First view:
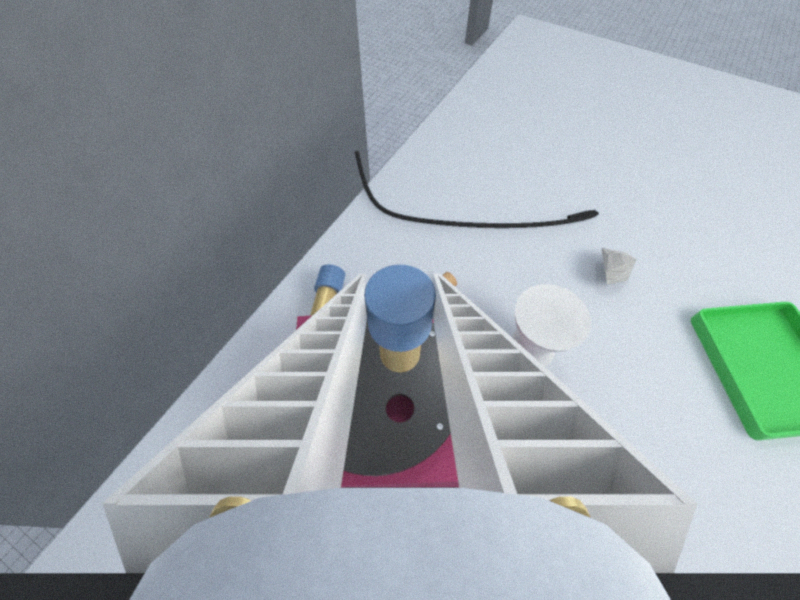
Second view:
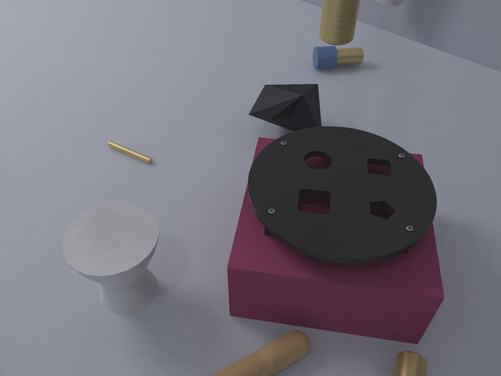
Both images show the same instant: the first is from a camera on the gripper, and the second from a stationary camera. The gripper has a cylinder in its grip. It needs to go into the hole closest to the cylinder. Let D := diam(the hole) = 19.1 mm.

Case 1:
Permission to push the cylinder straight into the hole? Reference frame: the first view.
Yes. It's lined up and straight, so push it straight in.
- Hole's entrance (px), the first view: [399, 407]
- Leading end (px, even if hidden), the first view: [400, 354]
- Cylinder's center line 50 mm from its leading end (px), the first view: [400, 301]
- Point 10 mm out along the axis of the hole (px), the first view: [399, 403]
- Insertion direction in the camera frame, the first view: [0.00, 0.51, 0.86]
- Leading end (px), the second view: [336, 38]
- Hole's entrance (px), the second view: [318, 160]
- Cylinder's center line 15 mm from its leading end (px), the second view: [340, 10]
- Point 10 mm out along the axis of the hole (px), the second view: [319, 148]
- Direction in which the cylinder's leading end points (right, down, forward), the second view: [-0.01, 0.71, 0.71]
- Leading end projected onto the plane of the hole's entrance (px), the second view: [318, 160]
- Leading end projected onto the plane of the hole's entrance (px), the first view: [399, 407]
